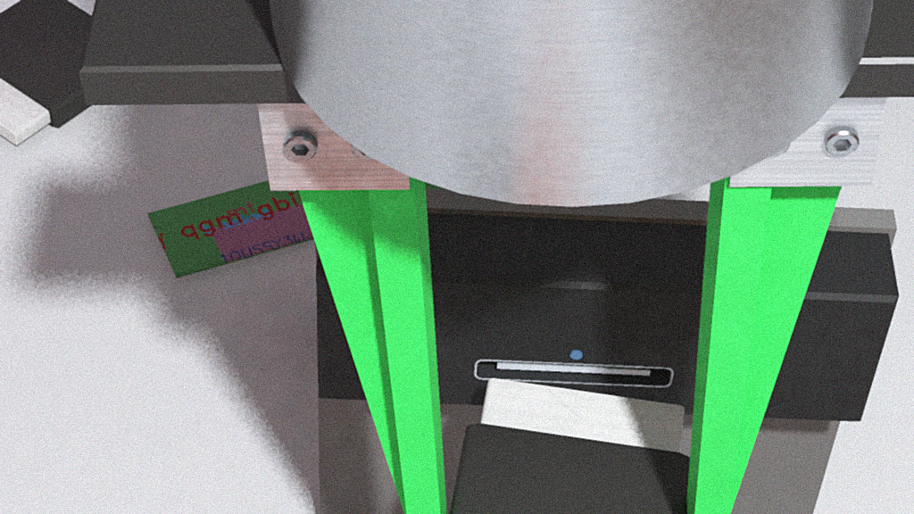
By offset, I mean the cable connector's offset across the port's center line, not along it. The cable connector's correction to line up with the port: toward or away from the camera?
Away
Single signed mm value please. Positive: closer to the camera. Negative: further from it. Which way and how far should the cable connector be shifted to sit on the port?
-5
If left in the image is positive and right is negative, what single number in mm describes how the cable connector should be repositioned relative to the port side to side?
+2 mm
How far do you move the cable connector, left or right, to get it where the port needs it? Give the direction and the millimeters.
2 mm left
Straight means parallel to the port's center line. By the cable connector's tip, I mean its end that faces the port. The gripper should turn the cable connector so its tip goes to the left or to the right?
So the tip goes to the left.
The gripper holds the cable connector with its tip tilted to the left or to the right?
The tip is tilted to the right.
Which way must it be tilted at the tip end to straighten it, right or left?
left
